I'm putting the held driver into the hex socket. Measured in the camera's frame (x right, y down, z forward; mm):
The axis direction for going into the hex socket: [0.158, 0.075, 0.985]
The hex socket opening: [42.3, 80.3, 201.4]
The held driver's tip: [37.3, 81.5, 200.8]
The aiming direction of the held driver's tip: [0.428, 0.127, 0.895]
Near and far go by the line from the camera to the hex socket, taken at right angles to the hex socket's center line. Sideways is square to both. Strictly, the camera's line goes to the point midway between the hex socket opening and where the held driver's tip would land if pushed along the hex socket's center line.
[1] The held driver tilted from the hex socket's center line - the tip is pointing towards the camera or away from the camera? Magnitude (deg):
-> Away, 5°
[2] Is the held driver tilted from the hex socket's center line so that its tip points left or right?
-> Right
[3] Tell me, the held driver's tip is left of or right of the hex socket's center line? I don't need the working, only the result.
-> Left
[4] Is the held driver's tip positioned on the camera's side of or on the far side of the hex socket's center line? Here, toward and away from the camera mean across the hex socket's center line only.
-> Far side
